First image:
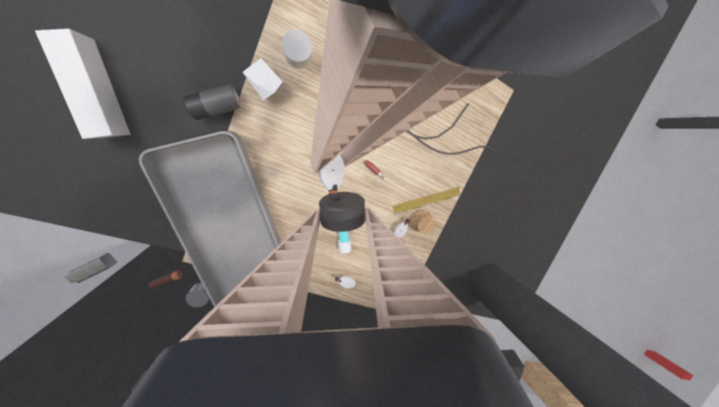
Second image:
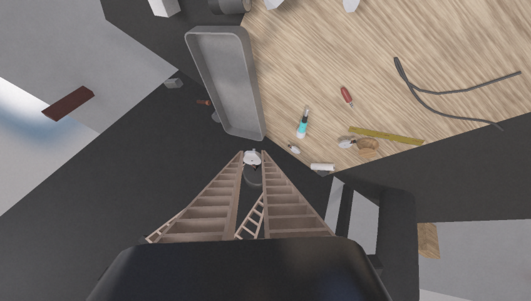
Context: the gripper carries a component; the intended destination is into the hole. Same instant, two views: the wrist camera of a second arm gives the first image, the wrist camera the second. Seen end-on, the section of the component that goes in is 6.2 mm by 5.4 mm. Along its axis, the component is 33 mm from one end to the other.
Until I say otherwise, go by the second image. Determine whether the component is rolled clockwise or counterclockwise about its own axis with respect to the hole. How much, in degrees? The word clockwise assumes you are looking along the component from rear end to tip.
Hard to tell from this view: somewhere between 3 deg counterclockwise and 39 deg counterclockwise. A closer look or another angle would help.
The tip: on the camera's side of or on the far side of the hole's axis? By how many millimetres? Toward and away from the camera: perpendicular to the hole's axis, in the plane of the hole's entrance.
far side, 0.8 mm
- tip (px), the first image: (334, 198)
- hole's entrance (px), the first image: (336, 198)
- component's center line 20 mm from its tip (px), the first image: (331, 170)
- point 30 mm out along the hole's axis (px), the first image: (333, 154)
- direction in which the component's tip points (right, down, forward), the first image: [0.05, 0.92, 0.40]
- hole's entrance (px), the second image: (255, 167)
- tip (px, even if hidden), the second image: (254, 166)
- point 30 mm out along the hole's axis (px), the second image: (253, 154)
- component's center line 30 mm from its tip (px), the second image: (251, 153)
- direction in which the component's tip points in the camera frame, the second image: [0.03, 0.48, 0.87]
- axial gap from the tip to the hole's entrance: 0.3 mm
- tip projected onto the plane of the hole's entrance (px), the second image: (254, 166)
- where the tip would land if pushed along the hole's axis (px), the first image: (334, 198)
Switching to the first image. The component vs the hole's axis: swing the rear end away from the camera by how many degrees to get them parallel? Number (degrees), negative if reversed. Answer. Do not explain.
0
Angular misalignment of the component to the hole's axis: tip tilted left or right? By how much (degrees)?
right, 2 deg
